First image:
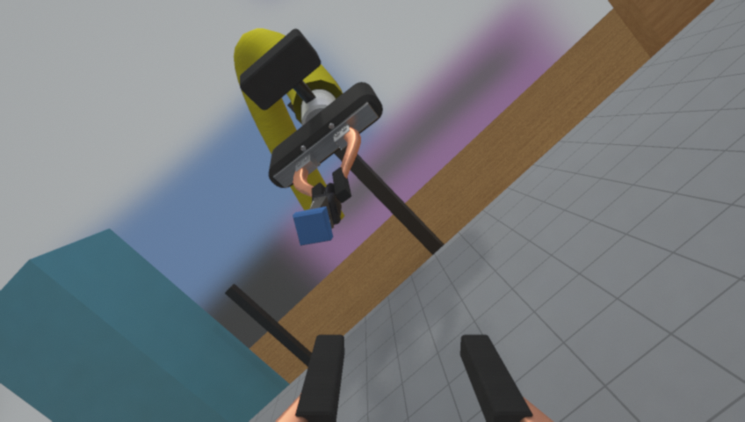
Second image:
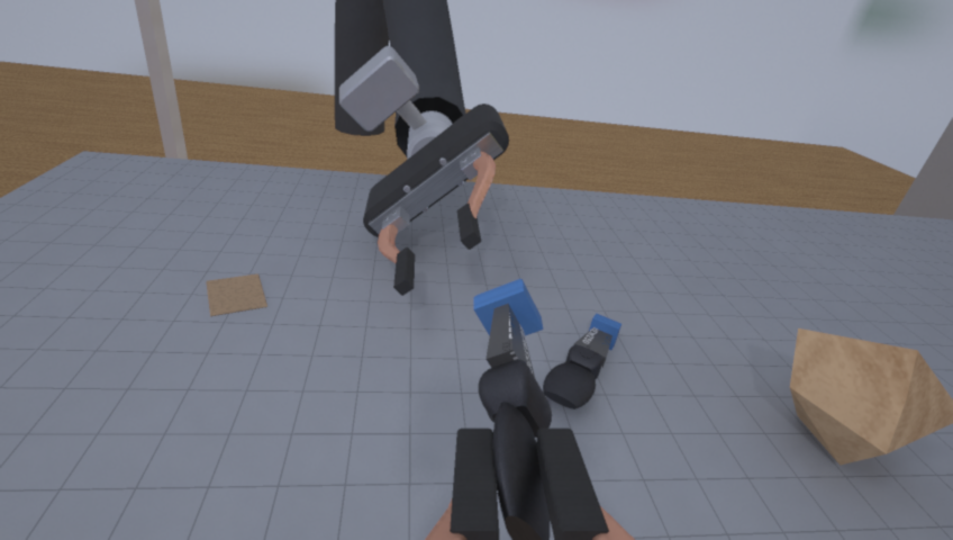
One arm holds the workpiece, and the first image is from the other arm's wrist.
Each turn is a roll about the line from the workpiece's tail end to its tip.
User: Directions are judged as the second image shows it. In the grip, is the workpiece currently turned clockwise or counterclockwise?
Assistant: counterclockwise

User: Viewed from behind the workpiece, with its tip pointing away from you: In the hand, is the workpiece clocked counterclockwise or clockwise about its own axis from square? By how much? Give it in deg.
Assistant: 25° counterclockwise
